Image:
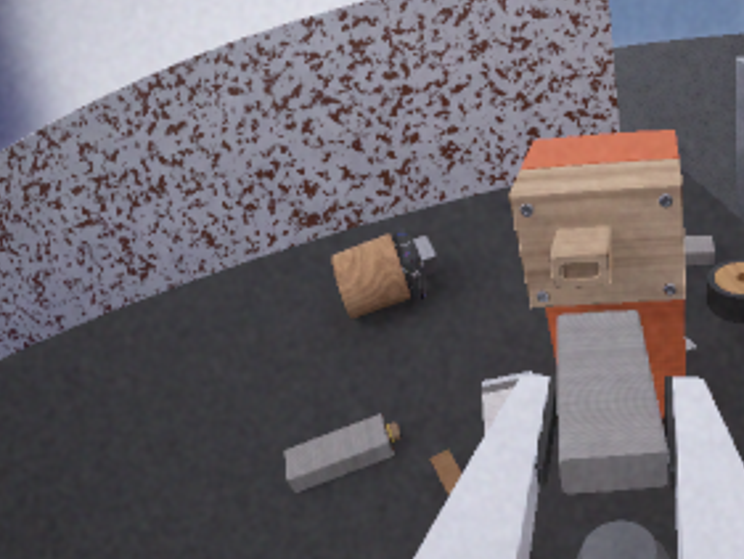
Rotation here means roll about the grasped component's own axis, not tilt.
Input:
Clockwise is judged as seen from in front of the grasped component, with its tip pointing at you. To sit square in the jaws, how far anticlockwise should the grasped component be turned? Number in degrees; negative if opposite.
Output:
0
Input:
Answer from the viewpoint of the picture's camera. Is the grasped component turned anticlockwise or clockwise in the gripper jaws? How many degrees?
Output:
0°
